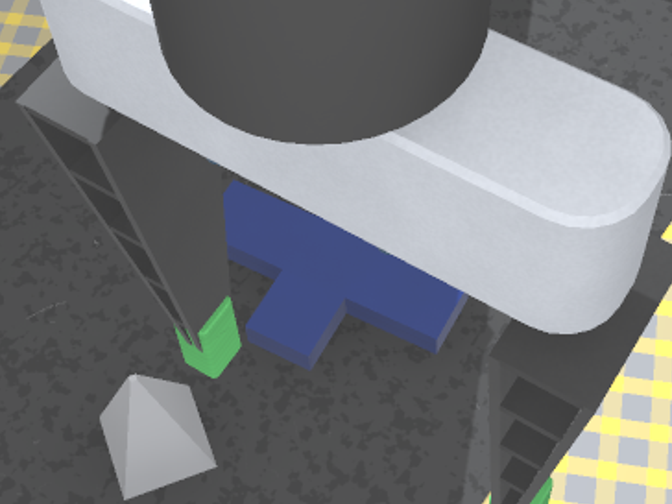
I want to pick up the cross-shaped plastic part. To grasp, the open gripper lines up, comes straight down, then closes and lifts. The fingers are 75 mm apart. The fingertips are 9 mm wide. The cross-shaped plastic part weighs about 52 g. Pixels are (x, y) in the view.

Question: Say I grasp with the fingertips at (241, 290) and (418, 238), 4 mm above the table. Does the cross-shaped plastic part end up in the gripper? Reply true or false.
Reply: true
